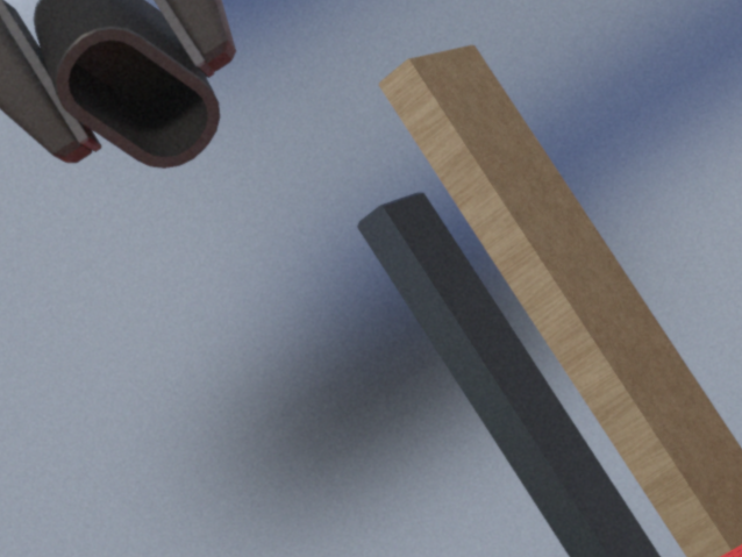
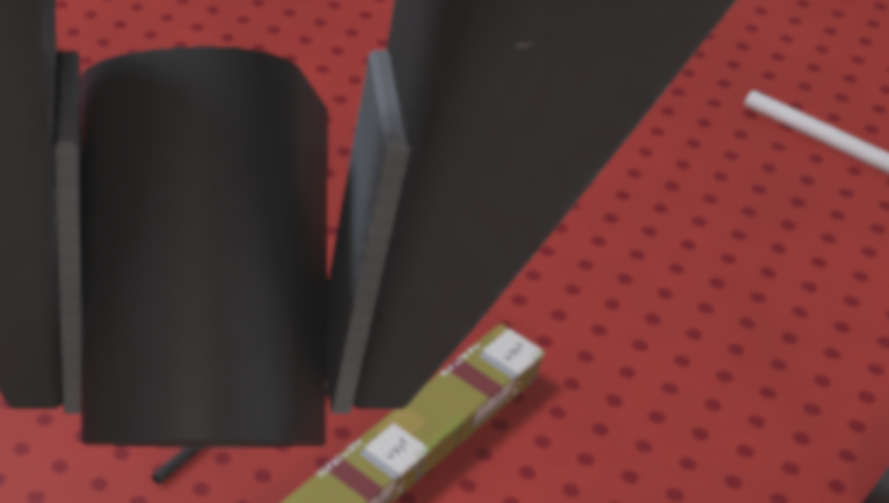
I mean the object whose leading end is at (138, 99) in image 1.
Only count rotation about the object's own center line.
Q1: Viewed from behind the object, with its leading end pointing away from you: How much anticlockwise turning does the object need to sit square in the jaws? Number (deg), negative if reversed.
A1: 19
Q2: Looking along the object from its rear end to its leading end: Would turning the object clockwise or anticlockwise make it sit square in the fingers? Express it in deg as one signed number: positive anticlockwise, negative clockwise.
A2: 19
